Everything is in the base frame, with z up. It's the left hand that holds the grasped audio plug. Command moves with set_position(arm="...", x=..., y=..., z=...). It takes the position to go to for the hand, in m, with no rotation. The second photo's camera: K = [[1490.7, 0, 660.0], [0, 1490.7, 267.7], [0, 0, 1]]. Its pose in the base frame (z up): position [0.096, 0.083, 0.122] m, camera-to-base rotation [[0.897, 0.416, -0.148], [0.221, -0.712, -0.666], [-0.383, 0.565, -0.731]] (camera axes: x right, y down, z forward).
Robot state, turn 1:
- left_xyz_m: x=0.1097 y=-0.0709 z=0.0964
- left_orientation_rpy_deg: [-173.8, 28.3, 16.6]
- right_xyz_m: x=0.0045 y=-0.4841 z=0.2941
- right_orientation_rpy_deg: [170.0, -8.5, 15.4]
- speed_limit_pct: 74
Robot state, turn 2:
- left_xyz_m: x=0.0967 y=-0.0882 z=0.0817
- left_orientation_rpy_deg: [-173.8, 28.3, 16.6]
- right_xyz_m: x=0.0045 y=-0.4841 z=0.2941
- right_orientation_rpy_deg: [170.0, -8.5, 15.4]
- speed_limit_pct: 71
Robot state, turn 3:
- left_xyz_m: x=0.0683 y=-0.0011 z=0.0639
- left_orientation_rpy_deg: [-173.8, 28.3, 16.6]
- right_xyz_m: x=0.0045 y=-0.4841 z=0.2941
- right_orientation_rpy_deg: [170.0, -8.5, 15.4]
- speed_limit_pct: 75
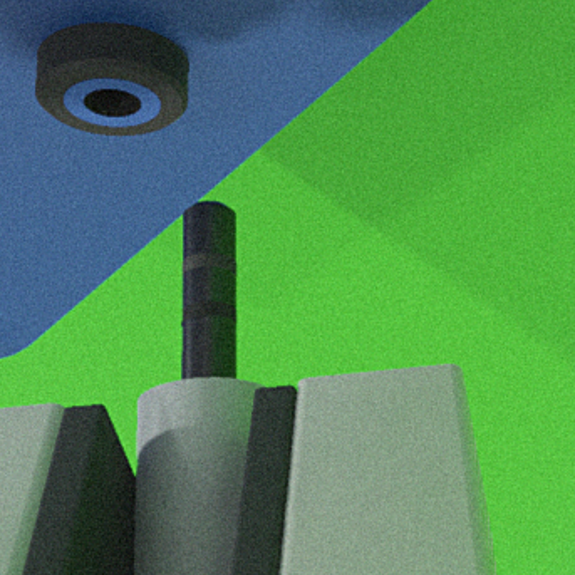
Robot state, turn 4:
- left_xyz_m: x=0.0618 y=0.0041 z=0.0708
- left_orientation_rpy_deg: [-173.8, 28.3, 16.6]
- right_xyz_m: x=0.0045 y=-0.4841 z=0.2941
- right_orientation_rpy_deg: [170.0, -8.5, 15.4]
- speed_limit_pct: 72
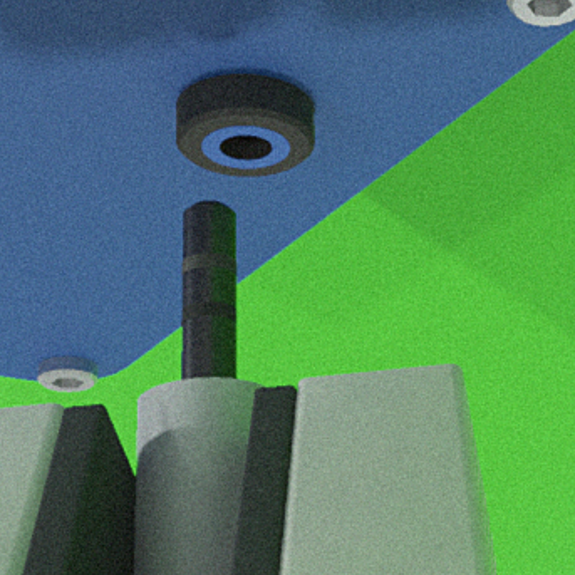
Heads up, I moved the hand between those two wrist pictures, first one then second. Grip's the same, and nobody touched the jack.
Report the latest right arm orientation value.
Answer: [170.0, -8.5, 15.4]
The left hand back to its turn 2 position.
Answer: set_position(arm="left", x=0.0967, y=-0.0882, z=0.0817)
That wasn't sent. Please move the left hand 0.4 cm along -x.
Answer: set_position(arm="left", x=0.0578, y=0.0041, z=0.0708)
